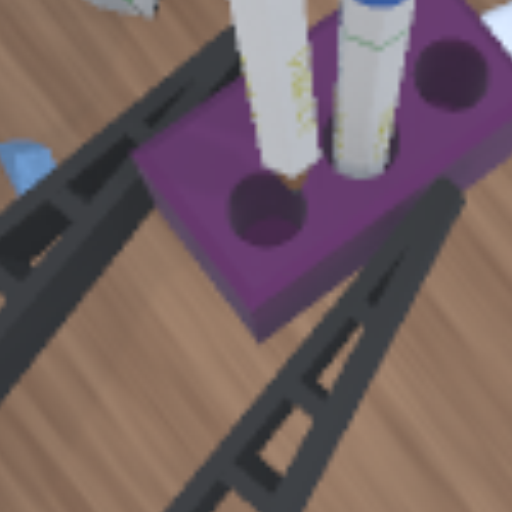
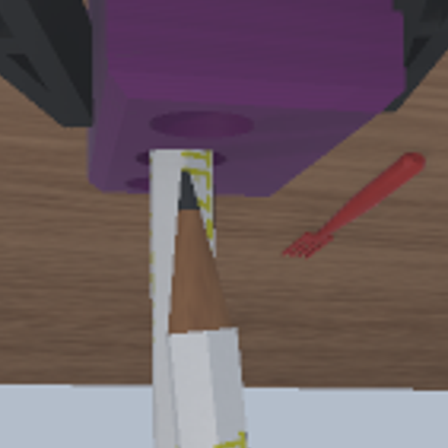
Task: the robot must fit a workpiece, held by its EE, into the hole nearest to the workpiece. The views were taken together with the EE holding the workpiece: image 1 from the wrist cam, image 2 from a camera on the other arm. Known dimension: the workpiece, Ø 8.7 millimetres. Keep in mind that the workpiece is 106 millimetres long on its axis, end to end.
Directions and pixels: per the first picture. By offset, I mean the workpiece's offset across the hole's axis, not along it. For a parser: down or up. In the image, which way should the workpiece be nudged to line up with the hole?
down
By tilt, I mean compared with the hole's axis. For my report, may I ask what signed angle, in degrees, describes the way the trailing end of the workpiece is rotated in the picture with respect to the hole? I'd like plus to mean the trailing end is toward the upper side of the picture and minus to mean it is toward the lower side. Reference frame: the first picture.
+4.4°
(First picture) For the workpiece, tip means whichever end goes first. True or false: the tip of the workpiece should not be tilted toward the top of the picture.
False
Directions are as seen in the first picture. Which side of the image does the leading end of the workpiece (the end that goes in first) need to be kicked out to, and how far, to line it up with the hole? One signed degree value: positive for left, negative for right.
2.2°
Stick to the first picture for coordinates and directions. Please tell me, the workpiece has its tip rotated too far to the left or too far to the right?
Too far to the right.
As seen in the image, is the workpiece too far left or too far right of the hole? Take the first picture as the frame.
Too far right
